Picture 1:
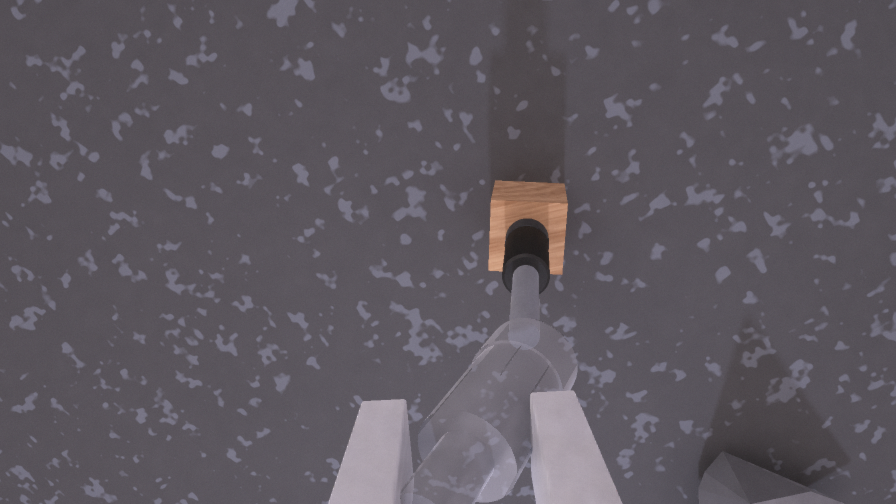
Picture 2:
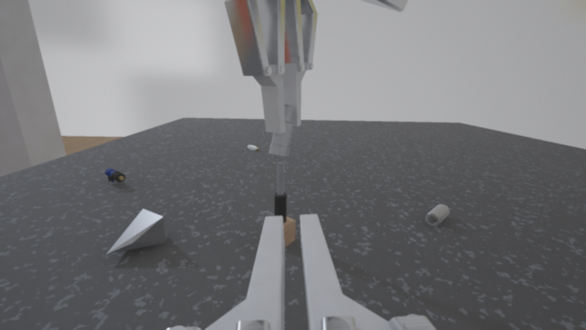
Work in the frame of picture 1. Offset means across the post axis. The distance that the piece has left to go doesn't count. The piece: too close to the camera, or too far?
Too far
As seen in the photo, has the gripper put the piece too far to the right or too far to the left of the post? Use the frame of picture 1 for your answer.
It has put it too far to the right.
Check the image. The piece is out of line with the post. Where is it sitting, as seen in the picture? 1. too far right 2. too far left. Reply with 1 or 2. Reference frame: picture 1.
1
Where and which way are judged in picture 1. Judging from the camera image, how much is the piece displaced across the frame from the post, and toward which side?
1.6 mm toward the right
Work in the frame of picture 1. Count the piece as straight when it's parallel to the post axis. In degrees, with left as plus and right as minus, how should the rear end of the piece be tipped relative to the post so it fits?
-19°
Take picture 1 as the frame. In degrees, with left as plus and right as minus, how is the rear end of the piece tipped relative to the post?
+19°
